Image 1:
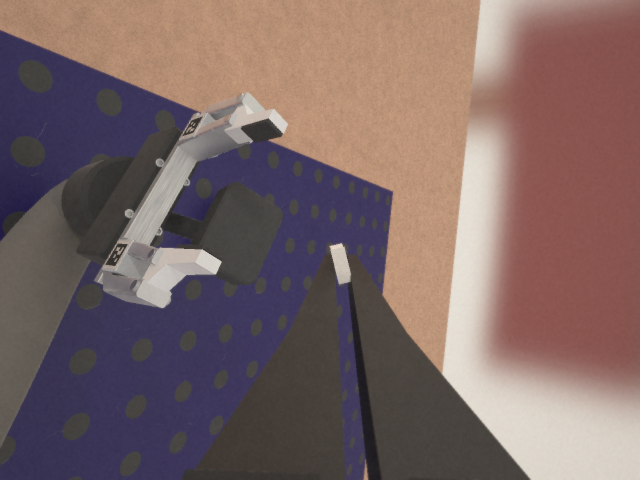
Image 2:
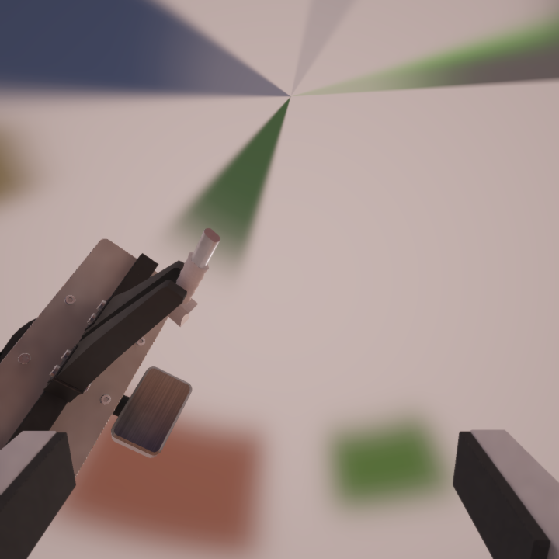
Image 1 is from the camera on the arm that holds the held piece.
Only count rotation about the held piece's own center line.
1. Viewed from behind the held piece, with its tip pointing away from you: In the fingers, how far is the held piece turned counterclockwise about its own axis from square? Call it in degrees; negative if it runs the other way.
16

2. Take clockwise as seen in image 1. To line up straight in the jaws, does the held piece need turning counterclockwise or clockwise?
Clockwise

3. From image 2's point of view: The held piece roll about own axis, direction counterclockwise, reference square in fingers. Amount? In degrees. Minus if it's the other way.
-16
